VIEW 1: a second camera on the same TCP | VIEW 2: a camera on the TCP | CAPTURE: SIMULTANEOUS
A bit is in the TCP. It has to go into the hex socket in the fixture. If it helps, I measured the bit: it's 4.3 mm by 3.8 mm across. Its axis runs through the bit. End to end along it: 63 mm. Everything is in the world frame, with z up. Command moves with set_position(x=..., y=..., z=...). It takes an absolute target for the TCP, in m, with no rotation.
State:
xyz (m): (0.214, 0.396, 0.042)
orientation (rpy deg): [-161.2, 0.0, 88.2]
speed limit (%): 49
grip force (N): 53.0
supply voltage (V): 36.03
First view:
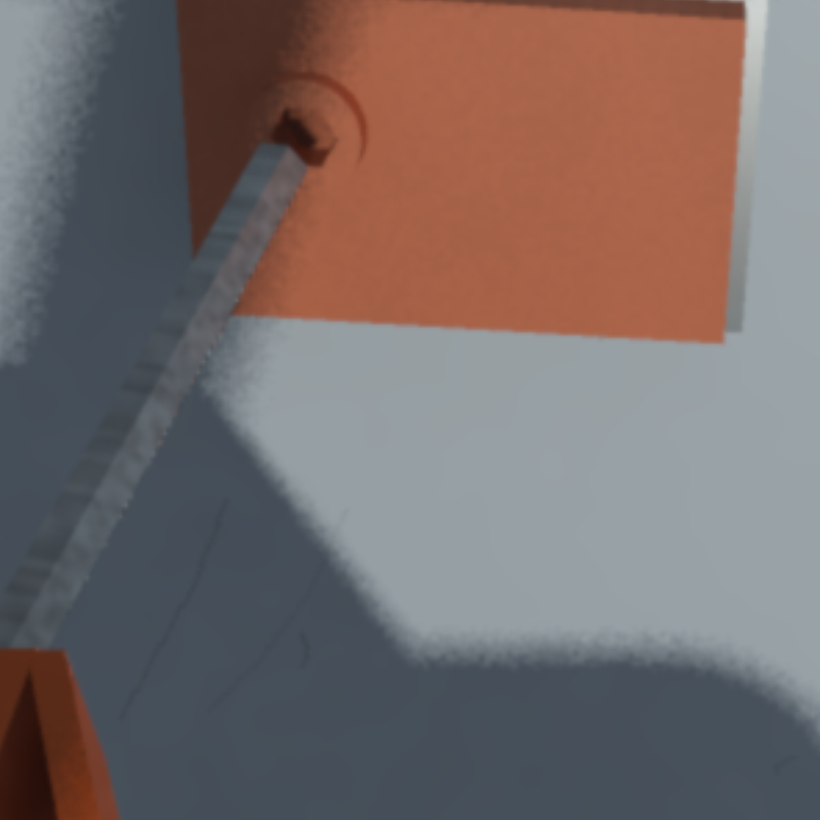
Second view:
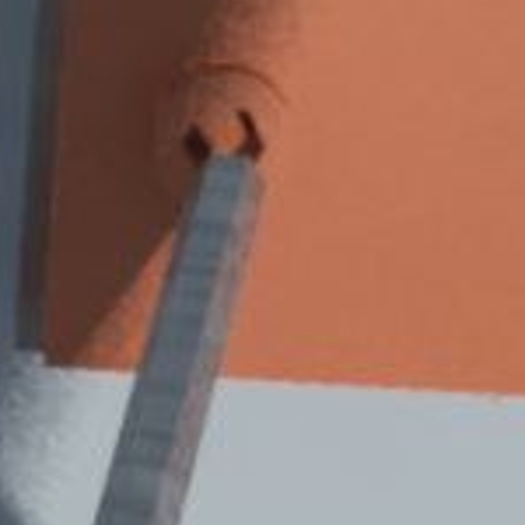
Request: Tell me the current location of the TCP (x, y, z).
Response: (0.214, 0.396, 0.042)

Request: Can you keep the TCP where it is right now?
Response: set_position(x=0.214, y=0.396, z=0.042)
